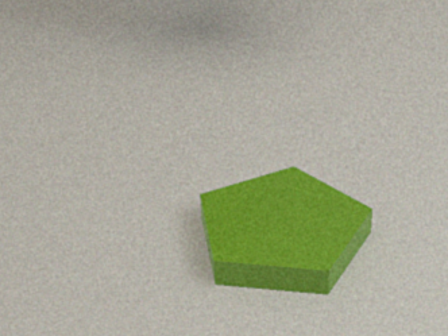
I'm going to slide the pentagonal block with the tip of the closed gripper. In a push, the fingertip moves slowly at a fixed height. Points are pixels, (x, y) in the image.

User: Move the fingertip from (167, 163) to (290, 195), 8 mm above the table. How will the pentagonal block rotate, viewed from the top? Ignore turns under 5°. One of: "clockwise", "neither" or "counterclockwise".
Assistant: clockwise
